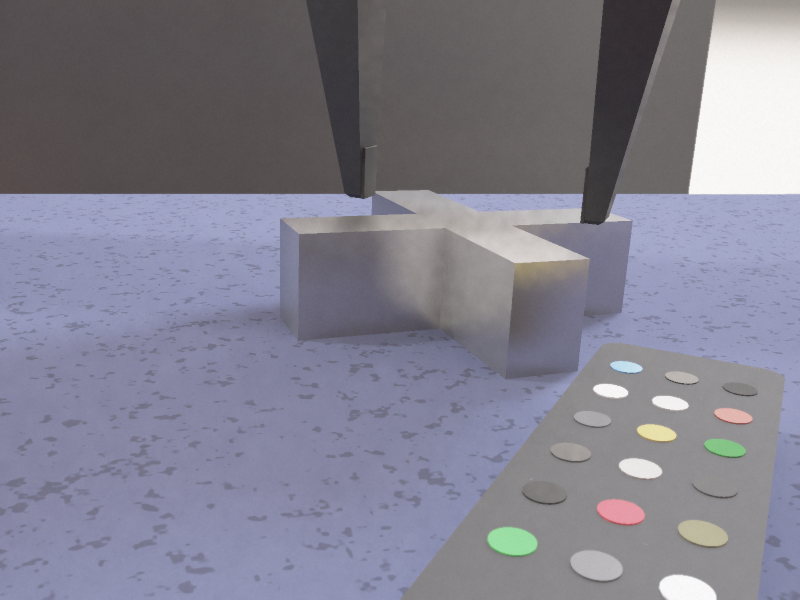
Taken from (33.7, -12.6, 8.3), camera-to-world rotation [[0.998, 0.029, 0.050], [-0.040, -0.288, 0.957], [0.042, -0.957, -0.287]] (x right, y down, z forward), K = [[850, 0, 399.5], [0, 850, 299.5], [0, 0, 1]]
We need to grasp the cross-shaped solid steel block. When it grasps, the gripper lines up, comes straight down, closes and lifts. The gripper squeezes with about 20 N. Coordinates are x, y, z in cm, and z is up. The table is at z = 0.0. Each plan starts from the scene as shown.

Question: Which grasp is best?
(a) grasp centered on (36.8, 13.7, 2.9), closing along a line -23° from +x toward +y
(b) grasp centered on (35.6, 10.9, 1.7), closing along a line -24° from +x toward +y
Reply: (a)
